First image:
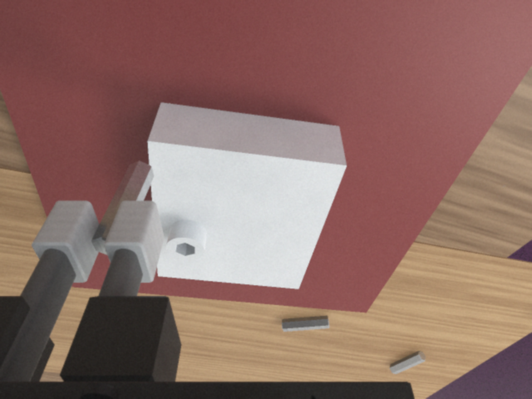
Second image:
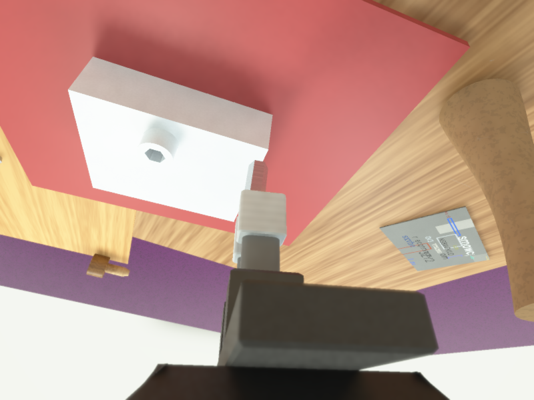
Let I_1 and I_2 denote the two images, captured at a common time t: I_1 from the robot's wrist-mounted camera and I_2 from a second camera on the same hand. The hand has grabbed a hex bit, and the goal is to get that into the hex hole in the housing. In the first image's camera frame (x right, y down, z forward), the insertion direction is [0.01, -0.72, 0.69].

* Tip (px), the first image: (142, 169)
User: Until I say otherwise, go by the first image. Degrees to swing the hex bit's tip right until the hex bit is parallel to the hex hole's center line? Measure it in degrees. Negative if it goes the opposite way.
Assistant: -5
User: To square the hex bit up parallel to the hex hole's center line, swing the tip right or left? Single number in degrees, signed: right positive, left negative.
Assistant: -5
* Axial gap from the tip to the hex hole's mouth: 1.3 mm
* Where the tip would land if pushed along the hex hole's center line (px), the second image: (258, 163)
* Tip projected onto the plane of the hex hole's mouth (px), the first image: (143, 166)
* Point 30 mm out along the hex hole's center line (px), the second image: (129, 217)
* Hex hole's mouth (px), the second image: (155, 155)
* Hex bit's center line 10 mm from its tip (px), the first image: (131, 192)
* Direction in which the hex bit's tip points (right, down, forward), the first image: [0.10, -0.72, 0.69]
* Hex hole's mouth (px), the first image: (185, 249)
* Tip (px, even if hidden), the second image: (258, 166)
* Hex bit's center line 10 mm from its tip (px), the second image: (256, 184)
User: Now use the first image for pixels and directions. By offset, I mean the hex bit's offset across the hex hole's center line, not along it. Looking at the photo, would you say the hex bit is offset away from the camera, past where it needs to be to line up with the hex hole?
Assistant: No
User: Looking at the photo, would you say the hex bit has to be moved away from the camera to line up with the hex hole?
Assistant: Yes
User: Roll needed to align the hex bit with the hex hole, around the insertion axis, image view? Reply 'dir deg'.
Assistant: cw 9
